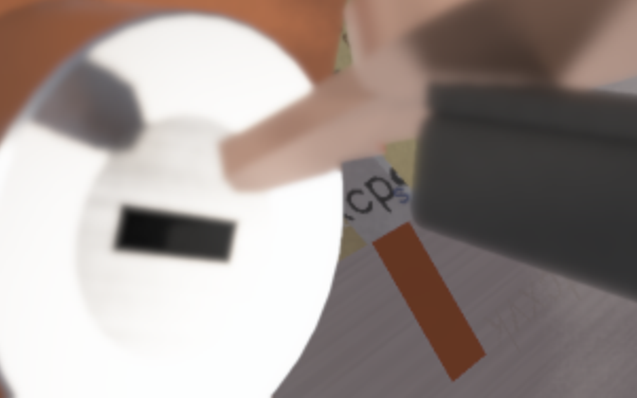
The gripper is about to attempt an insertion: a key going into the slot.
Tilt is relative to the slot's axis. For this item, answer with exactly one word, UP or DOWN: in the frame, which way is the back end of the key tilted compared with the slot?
UP

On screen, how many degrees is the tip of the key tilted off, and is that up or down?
23°, down

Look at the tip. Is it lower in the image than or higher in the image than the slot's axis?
Higher

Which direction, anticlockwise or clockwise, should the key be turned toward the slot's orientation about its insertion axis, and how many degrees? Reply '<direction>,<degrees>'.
clockwise,8

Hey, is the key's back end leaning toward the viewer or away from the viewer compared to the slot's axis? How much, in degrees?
Toward, 8 degrees
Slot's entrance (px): (177, 235)
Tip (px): (250, 176)
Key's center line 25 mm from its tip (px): (533, 24)
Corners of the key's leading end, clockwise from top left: (229, 158), (265, 157), (271, 193), (235, 195)
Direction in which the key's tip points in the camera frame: [-0.65, 0.43, 0.62]
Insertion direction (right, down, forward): [-0.73, 0.02, 0.69]
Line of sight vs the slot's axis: 38 degrees
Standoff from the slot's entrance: 5.1 mm
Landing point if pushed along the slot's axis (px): (196, 165)
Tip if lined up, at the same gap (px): (230, 248)
